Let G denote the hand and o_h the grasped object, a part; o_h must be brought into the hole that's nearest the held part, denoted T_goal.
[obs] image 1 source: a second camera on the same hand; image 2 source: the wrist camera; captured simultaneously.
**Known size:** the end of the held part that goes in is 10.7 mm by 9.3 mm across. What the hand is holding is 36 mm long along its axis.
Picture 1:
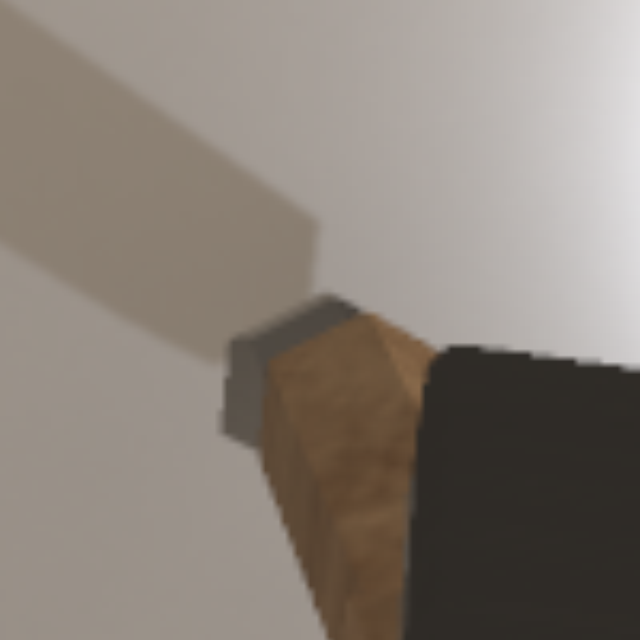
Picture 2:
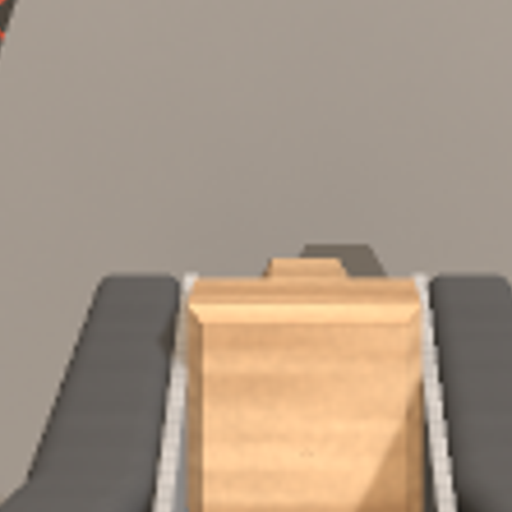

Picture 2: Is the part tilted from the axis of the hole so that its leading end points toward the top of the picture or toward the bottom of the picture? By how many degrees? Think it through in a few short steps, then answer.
Leading end at [304, 314]
30 mm back along its center line: [304, 400]
If it were straight, that would be at [304, 400]
The difference has a component of 0.0 px toward the bottom of the picture
At about 14.74 px/mm, that's 0.0 / 14.74 = 0.0 mm
Its back end leans asin(0.0 / 30) = 0° that way
So: 0°
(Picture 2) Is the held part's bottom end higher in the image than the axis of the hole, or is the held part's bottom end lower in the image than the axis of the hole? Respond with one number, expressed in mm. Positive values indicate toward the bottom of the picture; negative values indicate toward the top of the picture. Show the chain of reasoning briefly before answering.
Leading end at [304, 314], hole at [337, 300]
Gap along the axis ≈ 6.8 mm
Pushed straight in, it lands at [304, 299]
Its miss has a component of 1.7 px toward the top of the picture
Scale that way ≈ 11.62 px/mm
Offset = 1.7 / 11.62 = 0.1 mm
So: -0.1
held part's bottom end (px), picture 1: [355, 408]
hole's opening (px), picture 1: [315, 385]
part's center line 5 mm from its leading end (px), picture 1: [380, 463]
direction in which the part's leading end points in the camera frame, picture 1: [-0.28, -0.63, 0.72]
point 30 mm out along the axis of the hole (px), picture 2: [344, 379]
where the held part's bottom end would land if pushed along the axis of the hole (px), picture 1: [324, 337]
